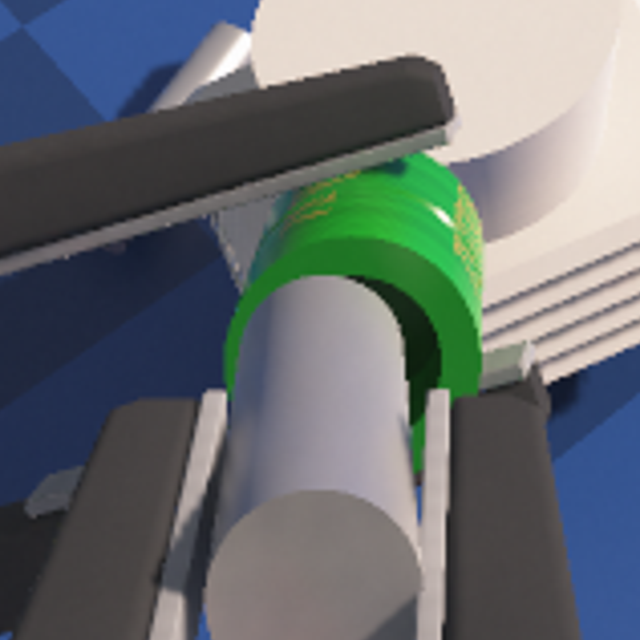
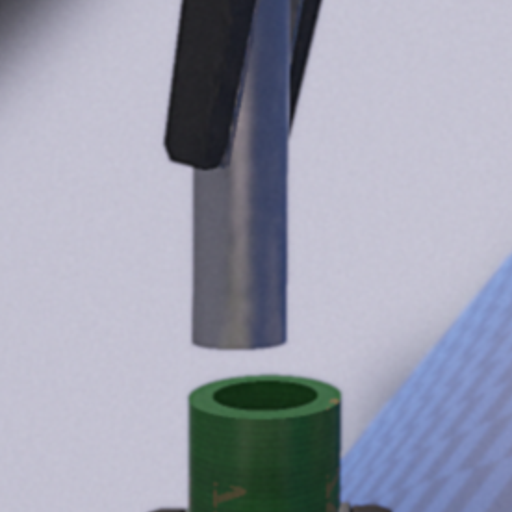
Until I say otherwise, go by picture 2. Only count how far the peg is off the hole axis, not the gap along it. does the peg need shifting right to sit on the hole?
yes
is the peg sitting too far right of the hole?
no
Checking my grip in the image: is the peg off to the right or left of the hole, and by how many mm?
Left, 2 mm
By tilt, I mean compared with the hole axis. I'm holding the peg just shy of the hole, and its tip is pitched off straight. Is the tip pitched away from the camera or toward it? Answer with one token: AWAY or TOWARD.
TOWARD
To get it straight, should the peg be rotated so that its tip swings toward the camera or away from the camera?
Away from the camera
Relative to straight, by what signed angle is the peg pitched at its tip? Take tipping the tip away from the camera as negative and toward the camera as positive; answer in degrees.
+4°
